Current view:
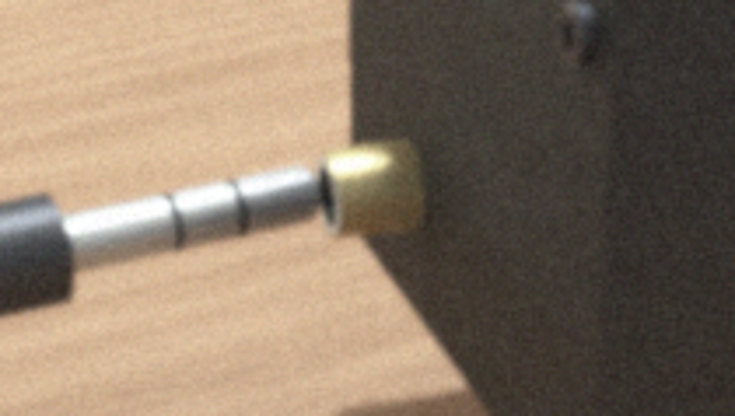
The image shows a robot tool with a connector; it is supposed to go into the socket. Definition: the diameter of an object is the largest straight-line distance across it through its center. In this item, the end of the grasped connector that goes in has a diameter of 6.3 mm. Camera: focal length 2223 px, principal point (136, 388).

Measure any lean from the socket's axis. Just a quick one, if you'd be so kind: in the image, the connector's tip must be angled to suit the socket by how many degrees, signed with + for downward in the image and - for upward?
+3.9°

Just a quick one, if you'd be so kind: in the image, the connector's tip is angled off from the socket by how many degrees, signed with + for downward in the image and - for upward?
-3.9°

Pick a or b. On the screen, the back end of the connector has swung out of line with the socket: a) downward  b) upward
a

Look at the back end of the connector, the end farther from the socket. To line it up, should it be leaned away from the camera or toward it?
Away

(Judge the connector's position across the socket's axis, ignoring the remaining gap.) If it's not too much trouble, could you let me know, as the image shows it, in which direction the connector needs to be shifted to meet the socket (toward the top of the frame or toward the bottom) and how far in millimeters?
Toward the bottom of the frame, 0.6 mm
